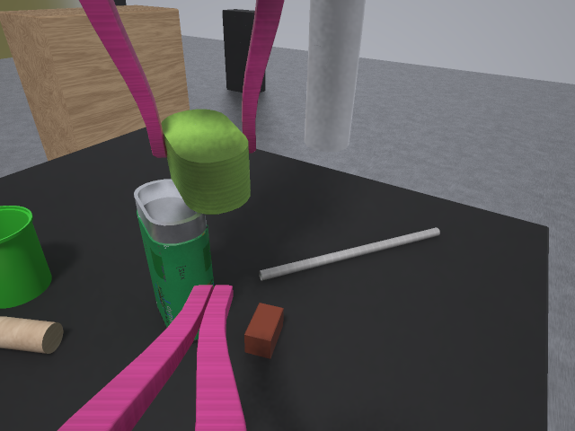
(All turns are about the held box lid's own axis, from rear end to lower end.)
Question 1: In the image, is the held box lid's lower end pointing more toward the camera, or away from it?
away
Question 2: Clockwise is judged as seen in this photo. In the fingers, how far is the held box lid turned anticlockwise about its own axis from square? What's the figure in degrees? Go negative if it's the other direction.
21
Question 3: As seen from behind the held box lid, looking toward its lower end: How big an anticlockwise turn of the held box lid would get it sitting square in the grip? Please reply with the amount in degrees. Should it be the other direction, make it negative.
-21
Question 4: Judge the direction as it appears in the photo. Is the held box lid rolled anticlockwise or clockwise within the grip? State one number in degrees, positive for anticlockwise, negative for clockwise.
21
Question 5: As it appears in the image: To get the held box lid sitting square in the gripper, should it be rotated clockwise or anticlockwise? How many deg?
clockwise, 21°
